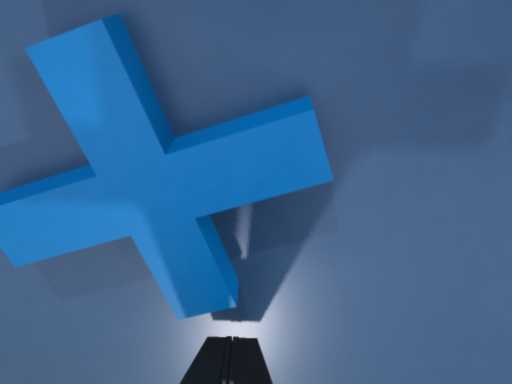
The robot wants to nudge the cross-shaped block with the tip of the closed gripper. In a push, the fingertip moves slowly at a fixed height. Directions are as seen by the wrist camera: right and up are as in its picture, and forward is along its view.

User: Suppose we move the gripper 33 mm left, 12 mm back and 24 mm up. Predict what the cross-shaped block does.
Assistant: It slides, and turns clockwise by about 20° (seen from above).
